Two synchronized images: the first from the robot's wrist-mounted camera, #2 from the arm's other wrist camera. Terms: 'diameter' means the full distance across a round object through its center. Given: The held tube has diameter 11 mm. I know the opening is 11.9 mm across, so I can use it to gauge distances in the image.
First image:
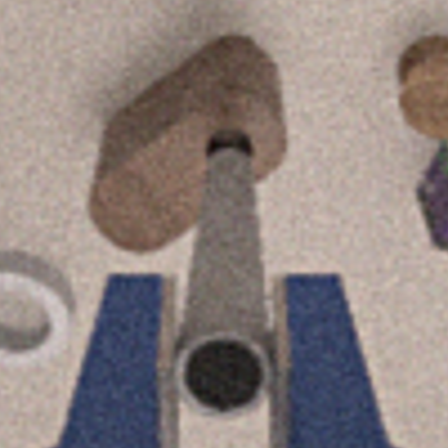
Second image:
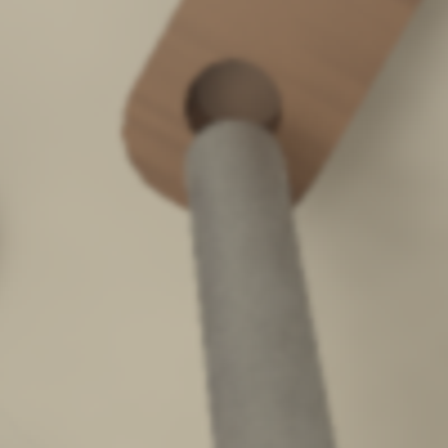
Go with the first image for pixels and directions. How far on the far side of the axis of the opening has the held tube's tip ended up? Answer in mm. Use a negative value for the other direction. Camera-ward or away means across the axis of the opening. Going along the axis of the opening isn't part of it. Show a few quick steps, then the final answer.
Leading end at [229, 172], opening at [229, 149]
Gap along the axis ≈ 17.3 mm
Pushed straight in, it lands at [229, 138]
Its miss has a component of 11.5 px nearer to the camera
Scale that way ≈ 3.67 px/mm
Offset = 11.5 / 3.67 = 3.1 mm
So: -3.1
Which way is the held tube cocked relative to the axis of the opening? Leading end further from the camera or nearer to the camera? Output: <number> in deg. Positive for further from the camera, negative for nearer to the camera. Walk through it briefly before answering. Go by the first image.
If it were straight, the held tube would be seen about 29° from end-on
It's seen about 10° from end-on
Its tail end leans 29 - 10 = 19° nearer to the camera, so its leading end points further from the camera
So: 19
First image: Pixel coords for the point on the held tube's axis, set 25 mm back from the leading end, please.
[229, 193]
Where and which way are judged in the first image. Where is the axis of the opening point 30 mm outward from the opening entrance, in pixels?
[229, 213]
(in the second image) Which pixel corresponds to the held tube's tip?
[234, 164]
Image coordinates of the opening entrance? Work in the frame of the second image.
[233, 107]
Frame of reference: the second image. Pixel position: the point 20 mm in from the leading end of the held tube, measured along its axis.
[247, 260]
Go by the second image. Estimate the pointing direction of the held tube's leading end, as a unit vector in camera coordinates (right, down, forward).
[-0.12, -0.52, 0.84]
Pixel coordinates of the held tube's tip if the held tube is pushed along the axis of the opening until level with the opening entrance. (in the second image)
[242, 131]
